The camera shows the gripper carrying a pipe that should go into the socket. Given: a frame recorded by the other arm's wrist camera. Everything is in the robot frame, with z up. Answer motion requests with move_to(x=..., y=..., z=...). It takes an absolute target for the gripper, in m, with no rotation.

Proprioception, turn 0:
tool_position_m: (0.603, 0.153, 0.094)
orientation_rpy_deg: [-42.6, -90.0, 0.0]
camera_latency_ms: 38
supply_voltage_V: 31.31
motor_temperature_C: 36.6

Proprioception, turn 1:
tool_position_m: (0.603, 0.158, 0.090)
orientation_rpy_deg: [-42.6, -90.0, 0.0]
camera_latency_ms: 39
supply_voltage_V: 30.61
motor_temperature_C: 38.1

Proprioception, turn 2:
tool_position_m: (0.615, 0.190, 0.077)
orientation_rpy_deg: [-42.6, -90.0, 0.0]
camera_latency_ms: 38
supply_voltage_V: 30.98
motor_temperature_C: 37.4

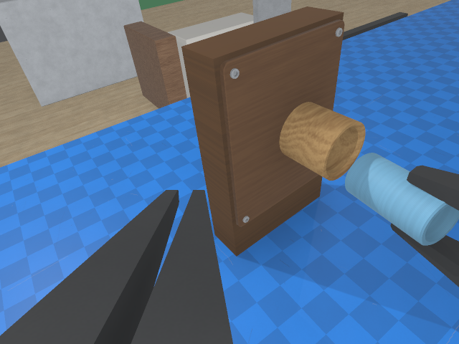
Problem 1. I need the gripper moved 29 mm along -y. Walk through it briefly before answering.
Now at (0.615, 0.190, 0.077)
Move by (0.000, -0.029, 0.000)
x: 0.615 + 0.000 = 0.615
y: 0.190 - 0.029 = 0.161
z: 0.077 + 0.000 = 0.077
Final answer: move_to(x=0.615, y=0.161, z=0.077)
